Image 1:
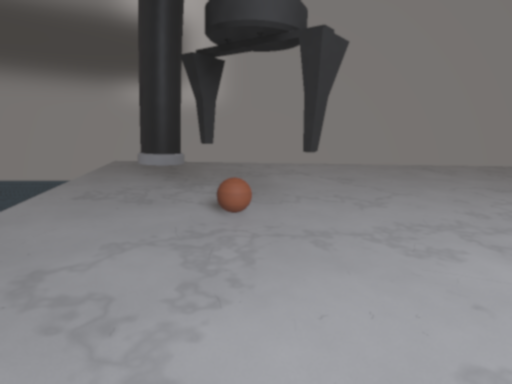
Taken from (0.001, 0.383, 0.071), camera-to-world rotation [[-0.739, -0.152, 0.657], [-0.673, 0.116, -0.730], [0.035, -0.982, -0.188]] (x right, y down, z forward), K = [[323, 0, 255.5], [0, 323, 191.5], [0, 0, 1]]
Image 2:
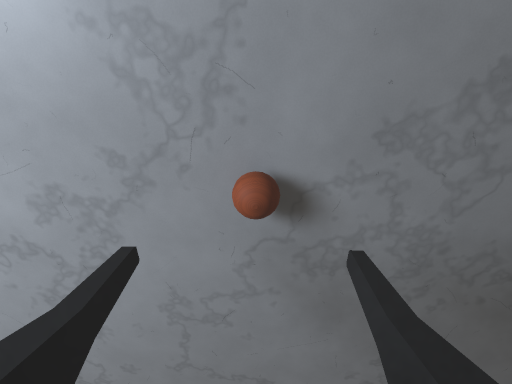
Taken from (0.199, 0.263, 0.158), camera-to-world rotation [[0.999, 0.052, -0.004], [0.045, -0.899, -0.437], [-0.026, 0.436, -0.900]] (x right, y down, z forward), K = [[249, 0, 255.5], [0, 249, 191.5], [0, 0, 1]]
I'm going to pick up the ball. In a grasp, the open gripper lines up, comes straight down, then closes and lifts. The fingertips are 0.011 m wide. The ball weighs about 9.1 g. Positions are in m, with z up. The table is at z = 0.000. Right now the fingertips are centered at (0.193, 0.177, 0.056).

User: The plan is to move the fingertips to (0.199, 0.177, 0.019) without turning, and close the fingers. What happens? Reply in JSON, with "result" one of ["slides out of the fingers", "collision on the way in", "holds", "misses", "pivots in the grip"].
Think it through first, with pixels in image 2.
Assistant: Open fingertips: (172, 216) and (339, 218)
Their height above the table: 0.019 m
Way in: clear.
The fingers overlap it by 0.009 m from their tips.
They meet a corner or a slope.
That's too steep for friction to hold.
Answer: {"result": "slides out of the fingers"}

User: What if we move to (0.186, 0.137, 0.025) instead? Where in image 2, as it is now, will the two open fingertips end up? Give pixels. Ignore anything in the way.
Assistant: (156, 267) and (311, 270)

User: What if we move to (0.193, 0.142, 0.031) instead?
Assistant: (162, 269) and (324, 272)

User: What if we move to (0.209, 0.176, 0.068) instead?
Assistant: (161, 272) and (389, 276)

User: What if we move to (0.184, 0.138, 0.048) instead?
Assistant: (140, 292) and (316, 296)

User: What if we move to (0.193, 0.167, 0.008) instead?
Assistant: (170, 219) and (323, 221)

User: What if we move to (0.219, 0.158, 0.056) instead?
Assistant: (190, 282) and (388, 286)

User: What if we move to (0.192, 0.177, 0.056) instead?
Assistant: (137, 253) and (346, 256)

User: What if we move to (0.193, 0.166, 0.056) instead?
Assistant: (141, 268) and (343, 272)
